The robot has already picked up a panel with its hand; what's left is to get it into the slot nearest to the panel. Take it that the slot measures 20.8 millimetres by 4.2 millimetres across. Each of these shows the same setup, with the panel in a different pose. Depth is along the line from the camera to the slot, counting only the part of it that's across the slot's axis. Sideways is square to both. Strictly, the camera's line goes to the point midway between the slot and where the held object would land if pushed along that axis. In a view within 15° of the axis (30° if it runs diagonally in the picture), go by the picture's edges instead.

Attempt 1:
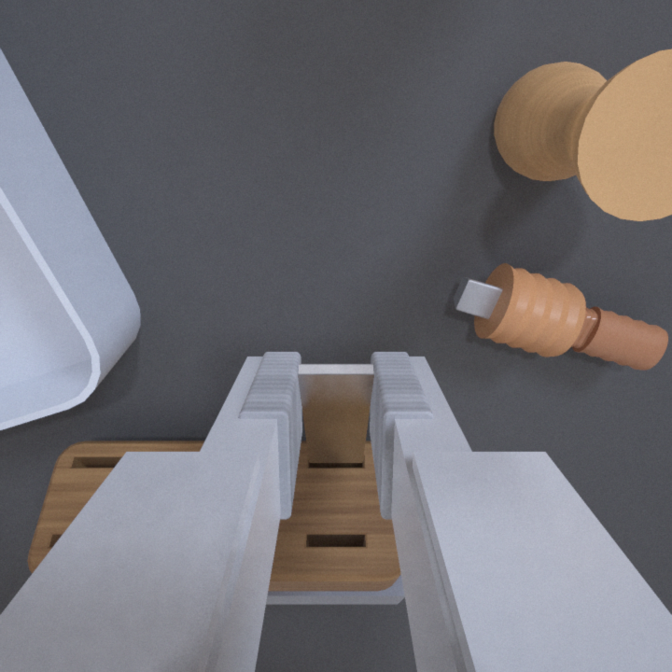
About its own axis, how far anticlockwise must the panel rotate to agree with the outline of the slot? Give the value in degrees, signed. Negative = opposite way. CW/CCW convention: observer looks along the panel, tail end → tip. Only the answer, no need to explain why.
0.0
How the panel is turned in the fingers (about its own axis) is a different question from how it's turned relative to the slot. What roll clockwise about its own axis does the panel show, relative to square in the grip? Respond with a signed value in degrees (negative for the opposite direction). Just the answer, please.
0.0
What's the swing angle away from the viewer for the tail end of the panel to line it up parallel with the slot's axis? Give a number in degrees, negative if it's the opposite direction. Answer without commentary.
0.0
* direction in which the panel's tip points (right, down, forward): [0.00, 0.54, 0.84]
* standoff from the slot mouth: 3.3 mm

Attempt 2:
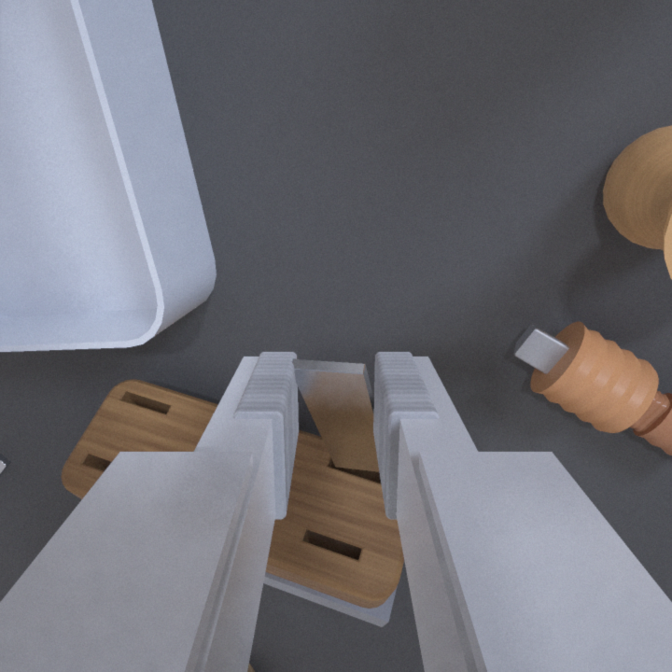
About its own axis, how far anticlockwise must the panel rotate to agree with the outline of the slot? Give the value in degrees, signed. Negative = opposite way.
-7.7
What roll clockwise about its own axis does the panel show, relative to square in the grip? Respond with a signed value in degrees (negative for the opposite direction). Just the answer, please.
10.7
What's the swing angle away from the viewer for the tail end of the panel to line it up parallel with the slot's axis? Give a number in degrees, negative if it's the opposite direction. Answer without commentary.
-1.9
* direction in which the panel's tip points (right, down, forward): [0.17, 0.57, 0.80]
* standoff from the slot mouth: 5.9 mm

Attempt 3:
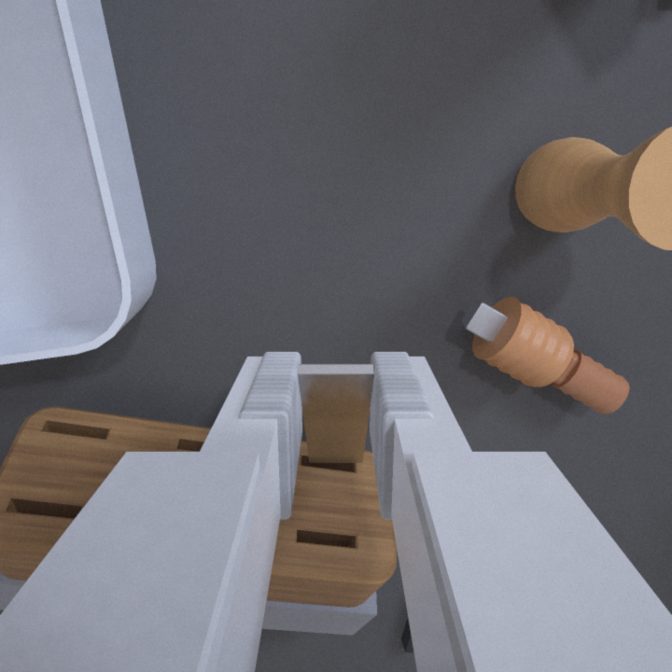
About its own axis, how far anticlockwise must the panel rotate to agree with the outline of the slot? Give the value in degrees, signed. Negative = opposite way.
-1.7
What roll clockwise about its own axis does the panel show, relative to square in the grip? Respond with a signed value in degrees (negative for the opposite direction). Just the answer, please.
0.0
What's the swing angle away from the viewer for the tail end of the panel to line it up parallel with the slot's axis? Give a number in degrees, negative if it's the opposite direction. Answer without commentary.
15.1
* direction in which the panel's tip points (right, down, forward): [0.00, 0.54, 0.84]
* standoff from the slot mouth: 2.9 mm
